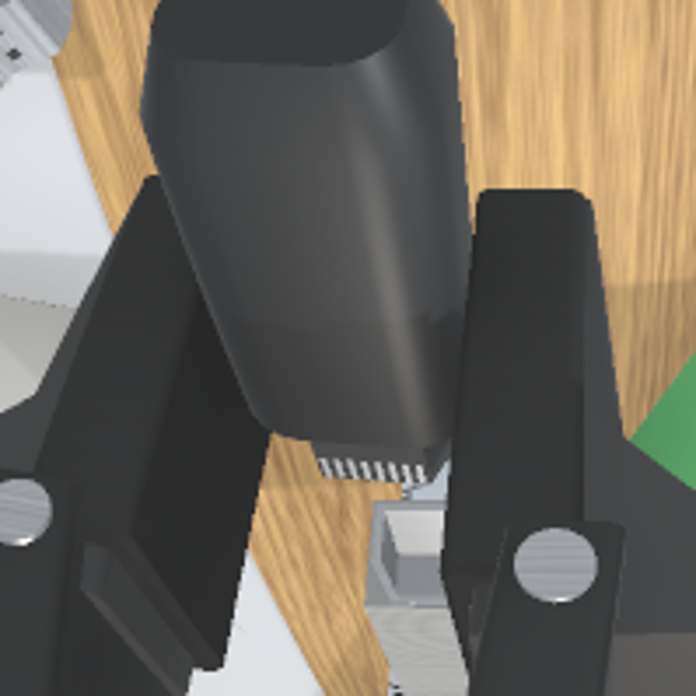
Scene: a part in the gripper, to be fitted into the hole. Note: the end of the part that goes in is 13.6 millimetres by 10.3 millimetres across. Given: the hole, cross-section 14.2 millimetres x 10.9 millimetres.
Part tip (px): (383,432)
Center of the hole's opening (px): (445,553)
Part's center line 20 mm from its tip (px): (350,305)
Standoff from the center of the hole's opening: 30 mm
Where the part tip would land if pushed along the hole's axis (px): (422,571)

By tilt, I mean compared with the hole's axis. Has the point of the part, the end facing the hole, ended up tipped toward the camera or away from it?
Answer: Away from it

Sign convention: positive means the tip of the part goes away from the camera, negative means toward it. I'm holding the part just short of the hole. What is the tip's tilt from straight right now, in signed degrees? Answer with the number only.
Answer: 3.5

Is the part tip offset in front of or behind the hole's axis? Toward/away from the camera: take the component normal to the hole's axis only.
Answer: In front

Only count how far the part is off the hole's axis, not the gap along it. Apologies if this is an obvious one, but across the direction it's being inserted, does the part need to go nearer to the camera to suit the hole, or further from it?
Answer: further

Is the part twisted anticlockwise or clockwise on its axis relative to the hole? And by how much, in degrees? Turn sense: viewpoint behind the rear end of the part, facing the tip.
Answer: Clockwise, 2.4°

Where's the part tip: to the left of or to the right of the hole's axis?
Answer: Left
